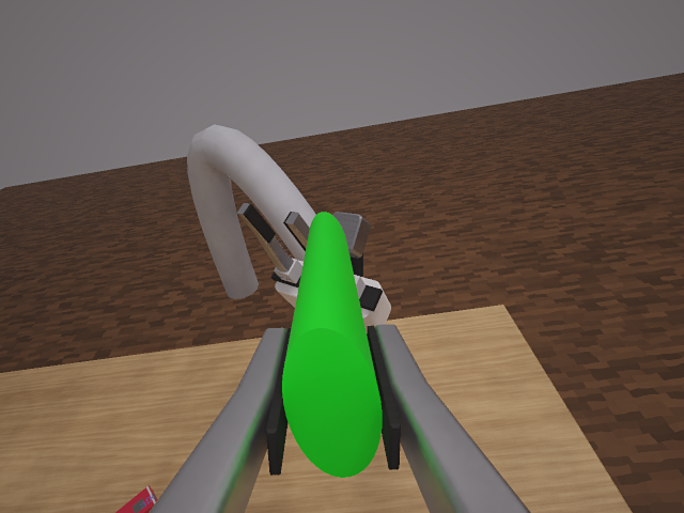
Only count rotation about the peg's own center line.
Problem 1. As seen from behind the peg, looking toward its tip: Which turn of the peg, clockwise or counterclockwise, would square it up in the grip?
clockwise
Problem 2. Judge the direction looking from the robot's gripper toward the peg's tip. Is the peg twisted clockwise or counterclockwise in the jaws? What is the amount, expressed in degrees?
counterclockwise, 9°
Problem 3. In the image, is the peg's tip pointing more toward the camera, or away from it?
away
